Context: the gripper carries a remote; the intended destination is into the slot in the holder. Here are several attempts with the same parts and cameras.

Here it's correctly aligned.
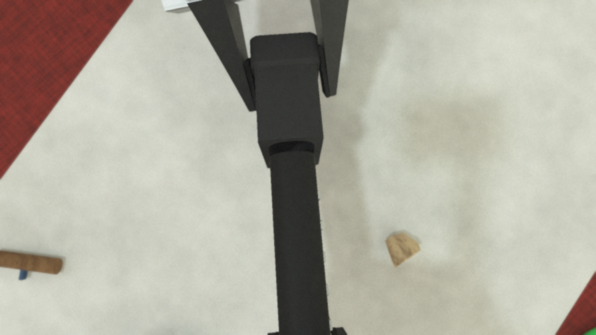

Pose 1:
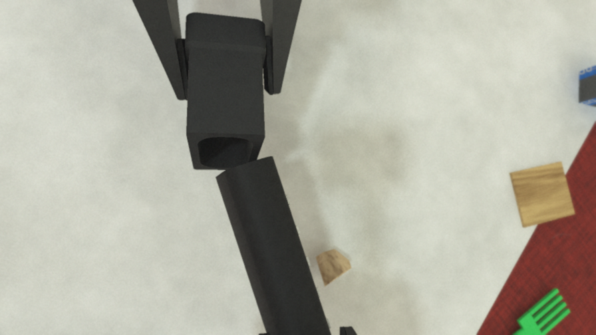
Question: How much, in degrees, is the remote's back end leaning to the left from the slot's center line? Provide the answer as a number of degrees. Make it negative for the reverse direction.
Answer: -17

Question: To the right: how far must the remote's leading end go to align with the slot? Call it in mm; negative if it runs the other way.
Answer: -7

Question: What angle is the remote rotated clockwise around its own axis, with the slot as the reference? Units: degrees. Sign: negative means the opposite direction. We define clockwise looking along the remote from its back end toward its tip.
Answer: 6

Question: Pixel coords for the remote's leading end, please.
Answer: (242, 167)

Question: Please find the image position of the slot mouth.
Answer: (225, 154)

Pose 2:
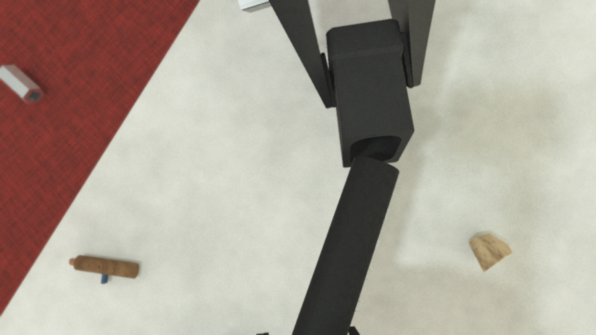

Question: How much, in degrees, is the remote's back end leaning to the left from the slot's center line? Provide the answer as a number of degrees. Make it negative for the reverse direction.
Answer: 25

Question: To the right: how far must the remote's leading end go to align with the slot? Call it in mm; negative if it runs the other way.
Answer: 1

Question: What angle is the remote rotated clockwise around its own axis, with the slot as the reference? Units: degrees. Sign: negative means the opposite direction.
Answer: 2

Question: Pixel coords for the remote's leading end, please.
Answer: (373, 171)

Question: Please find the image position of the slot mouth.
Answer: (373, 151)

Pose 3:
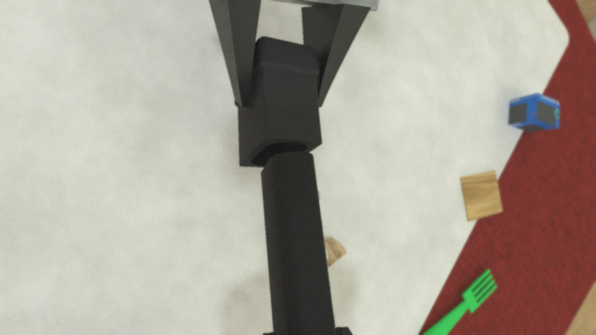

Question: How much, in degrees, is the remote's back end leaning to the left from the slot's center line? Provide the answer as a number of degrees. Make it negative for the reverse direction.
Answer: -2

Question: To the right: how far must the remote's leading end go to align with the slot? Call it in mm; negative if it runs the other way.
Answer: -3

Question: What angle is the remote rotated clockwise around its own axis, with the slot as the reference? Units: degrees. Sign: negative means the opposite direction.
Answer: -8

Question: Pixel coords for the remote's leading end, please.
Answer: (285, 165)

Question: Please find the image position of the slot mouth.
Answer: (277, 155)

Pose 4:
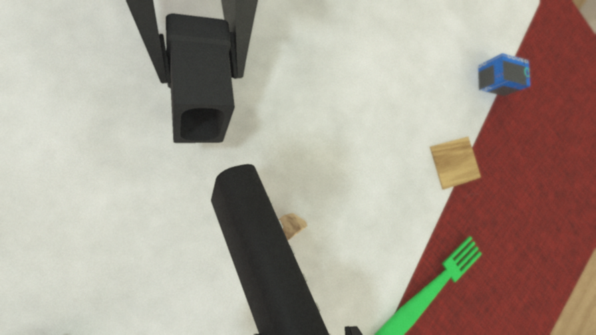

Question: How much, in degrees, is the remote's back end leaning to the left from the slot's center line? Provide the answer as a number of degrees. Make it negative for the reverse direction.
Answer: -14

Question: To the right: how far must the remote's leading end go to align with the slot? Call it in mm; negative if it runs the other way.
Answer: -12

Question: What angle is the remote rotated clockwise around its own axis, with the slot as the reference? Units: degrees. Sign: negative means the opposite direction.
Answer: 3

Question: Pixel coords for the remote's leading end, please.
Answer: (232, 185)

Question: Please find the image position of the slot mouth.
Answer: (201, 125)
